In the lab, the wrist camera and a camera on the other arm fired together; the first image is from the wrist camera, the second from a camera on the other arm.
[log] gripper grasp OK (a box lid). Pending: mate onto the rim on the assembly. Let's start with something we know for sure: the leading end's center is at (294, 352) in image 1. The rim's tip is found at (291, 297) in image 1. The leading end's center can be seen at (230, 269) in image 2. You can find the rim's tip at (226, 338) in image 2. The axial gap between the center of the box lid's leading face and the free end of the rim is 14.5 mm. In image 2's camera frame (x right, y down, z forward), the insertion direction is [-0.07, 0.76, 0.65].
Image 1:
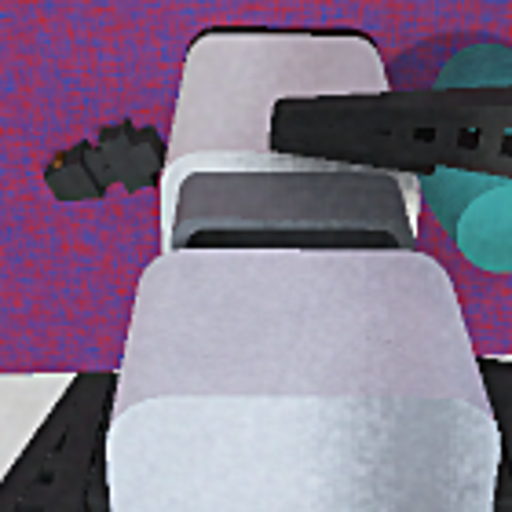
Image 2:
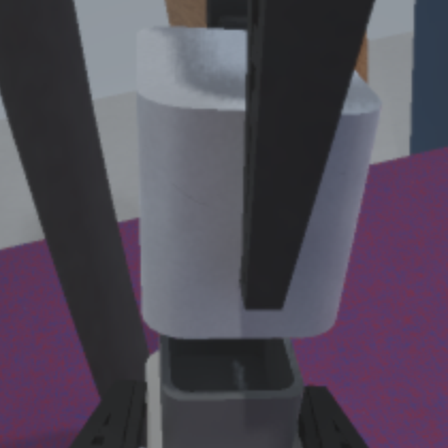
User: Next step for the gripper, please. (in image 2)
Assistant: It's lined up and straight, so guide it straight on.

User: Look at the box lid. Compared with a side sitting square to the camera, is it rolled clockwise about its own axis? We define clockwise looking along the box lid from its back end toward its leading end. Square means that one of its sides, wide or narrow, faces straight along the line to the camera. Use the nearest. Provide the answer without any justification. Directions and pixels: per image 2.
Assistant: no
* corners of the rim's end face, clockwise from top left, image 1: (169, 217), (417, 220), (404, 370), (175, 368)
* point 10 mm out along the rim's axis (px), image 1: (293, 333)
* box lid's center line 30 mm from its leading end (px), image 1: (301, 502)
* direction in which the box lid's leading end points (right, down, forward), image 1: [-0.02, -0.51, 0.86]
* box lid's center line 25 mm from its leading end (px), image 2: (242, 118)
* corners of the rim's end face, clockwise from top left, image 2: (158, 288), (275, 288), (308, 397), (163, 400)
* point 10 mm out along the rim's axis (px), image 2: (229, 292)
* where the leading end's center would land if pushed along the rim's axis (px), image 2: (225, 338)
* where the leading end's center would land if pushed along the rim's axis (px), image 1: (291, 298)
